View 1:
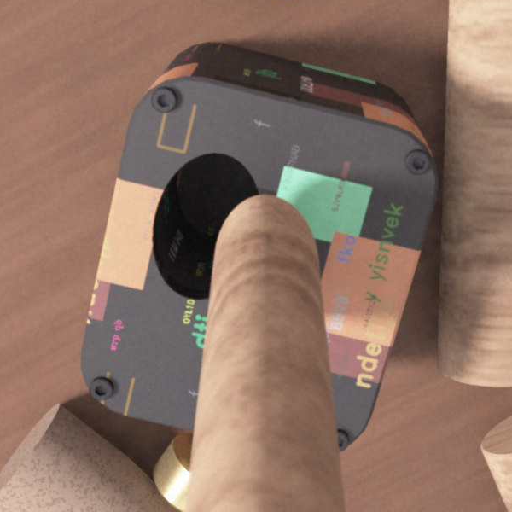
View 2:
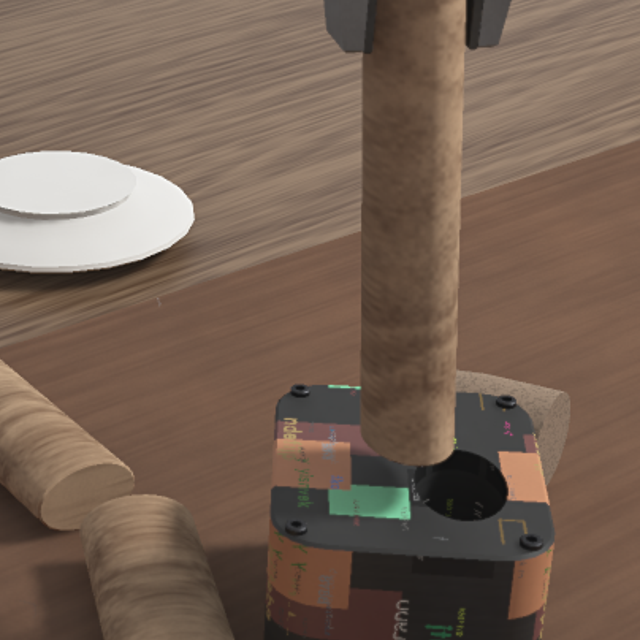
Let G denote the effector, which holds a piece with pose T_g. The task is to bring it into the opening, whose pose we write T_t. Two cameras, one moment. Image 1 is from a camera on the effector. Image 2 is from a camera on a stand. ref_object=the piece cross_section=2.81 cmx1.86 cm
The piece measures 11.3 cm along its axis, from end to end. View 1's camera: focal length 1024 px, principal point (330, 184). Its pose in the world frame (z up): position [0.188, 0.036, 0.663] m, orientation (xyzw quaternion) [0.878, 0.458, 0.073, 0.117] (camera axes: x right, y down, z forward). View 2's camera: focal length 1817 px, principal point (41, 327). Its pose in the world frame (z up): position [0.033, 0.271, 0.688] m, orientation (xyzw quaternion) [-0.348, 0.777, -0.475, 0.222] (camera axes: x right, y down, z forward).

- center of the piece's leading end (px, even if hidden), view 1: (266, 266)
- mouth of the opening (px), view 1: (206, 227)
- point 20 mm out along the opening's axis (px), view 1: (195, 265)
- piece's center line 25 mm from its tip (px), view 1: (266, 335)
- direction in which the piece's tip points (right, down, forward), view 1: [-0.06, -0.36, 0.93]
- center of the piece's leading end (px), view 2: (406, 438)
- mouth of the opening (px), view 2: (460, 484)
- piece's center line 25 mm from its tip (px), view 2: (408, 330)
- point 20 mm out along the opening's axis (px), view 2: (469, 402)
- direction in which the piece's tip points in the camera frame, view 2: [0.06, 0.93, 0.37]
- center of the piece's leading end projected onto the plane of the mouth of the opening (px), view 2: (403, 478)
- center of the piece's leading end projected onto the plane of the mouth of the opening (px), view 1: (268, 248)

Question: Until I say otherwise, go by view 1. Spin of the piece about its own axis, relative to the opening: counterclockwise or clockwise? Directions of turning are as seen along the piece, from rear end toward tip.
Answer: counterclockwise

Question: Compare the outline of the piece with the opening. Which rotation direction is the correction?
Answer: Clockwise

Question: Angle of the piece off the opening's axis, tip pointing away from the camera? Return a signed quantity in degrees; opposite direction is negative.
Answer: -5

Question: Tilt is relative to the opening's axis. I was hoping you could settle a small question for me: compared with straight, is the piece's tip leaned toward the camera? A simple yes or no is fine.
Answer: Yes

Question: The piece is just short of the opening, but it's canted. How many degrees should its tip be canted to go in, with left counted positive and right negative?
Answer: -3°

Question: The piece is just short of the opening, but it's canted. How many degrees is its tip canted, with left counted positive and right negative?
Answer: +3°

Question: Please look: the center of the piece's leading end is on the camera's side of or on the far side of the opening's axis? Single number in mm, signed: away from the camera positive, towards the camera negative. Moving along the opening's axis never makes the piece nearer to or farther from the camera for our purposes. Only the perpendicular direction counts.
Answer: +2

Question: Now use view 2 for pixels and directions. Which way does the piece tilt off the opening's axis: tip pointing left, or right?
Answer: right

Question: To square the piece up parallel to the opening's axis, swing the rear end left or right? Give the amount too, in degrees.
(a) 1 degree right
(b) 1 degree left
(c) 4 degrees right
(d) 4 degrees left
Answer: c
